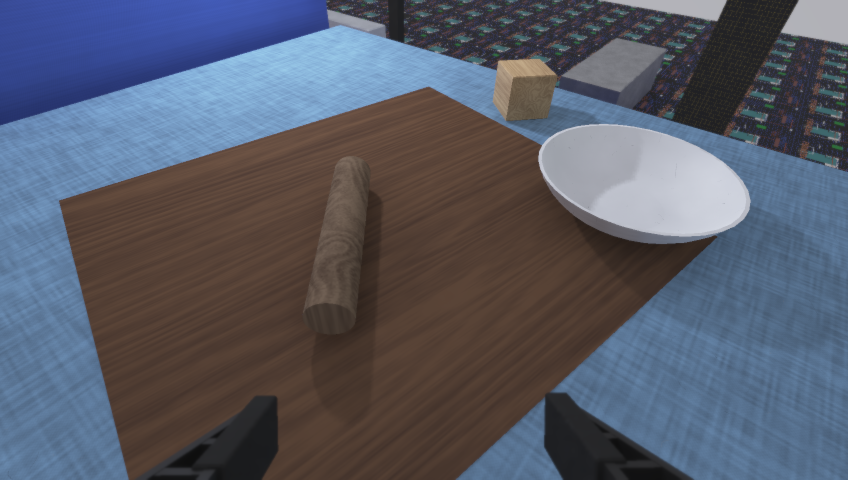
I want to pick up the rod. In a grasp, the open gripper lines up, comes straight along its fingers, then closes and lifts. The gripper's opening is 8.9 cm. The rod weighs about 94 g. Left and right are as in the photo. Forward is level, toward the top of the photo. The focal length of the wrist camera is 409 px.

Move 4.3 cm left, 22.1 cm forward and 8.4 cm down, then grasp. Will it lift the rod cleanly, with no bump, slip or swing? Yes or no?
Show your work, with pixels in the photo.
Open fingertips: [317, 207] and [419, 207]
Their height above the table: 1.5 cm
Way in: clear.
The fingers overlap it by 3.8 cm from their tips.
Width at the pads: 3.4 cm
Once gripped, the pads press on it head-on.
Weight: about 94 g
Center of mass: [343, 231]
The pads can hold that.
Answer: Yes

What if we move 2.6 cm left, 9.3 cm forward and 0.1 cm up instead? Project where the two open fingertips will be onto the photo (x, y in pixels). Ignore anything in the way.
[274, 232] and [453, 232]

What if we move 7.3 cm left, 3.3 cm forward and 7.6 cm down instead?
[185, 420] and [359, 418]

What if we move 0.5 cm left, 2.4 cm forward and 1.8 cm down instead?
[290, 383] and [509, 380]

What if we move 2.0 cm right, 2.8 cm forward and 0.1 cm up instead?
[349, 348] and [579, 347]

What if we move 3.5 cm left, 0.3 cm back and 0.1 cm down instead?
[168, 432] and [439, 428]

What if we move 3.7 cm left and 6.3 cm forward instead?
[230, 279] and [431, 278]

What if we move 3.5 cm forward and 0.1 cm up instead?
[300, 333] and [525, 332]
